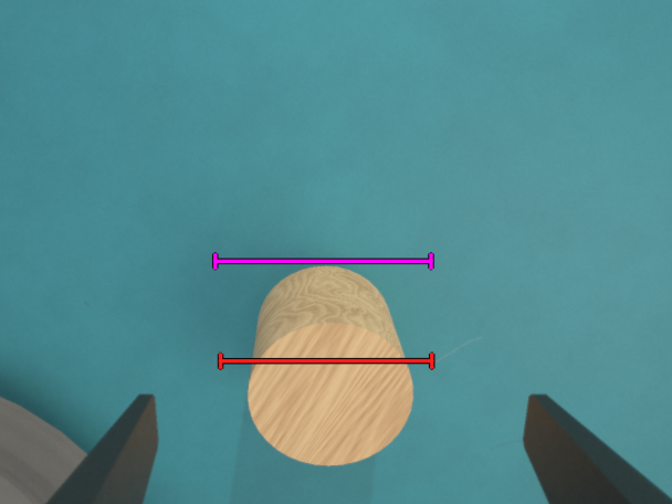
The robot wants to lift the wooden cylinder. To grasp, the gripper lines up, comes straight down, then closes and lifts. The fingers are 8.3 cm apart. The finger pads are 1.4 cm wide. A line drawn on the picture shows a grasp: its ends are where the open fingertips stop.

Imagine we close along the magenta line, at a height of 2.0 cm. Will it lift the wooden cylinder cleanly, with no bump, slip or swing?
No.
